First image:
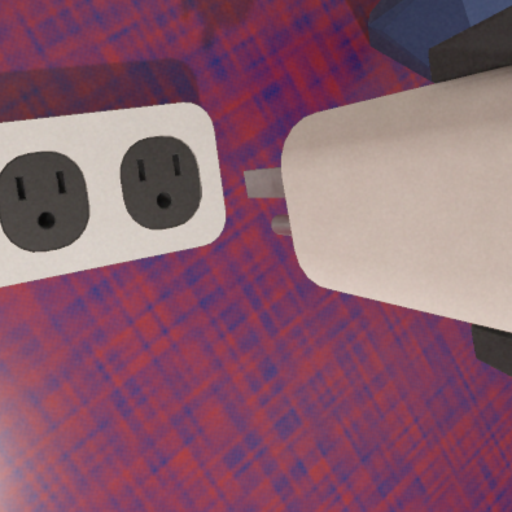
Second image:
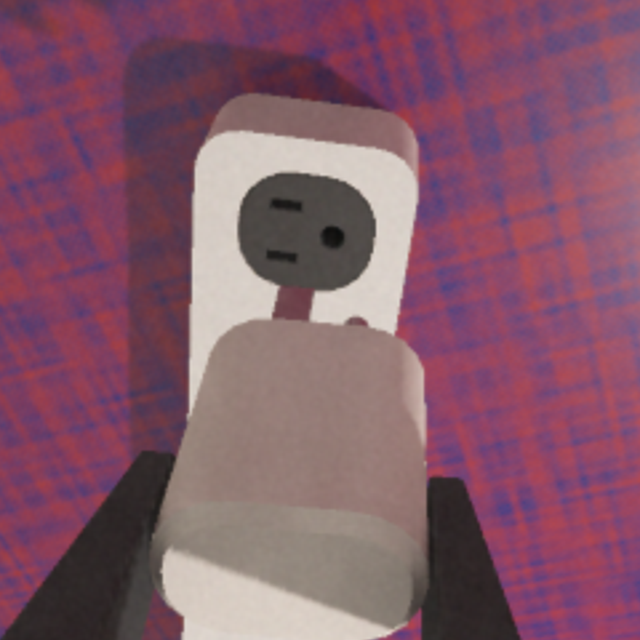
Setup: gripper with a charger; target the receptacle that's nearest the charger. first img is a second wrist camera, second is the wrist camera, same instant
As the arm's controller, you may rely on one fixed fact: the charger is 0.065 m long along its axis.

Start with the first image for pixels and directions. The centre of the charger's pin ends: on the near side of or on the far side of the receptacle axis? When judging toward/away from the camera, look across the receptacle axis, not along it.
far side

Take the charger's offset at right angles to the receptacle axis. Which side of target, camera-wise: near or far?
Far.

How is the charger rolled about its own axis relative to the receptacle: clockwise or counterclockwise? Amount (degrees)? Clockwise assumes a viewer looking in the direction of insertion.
counterclockwise, 3°

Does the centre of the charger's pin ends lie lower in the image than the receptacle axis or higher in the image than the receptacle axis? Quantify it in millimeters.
lower, 6.2 mm
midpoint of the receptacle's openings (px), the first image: (162, 182)
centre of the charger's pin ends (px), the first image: (274, 200)
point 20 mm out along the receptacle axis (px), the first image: (189, 180)
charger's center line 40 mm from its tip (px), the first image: (437, 200)
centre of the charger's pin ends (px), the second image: (323, 323)
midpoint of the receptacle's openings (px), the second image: (306, 234)
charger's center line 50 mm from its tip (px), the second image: (298, 506)
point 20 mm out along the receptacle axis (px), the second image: (297, 276)
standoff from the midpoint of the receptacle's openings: 48.3 mm
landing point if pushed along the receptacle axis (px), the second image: (340, 210)
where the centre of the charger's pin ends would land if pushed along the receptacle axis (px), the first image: (183, 200)
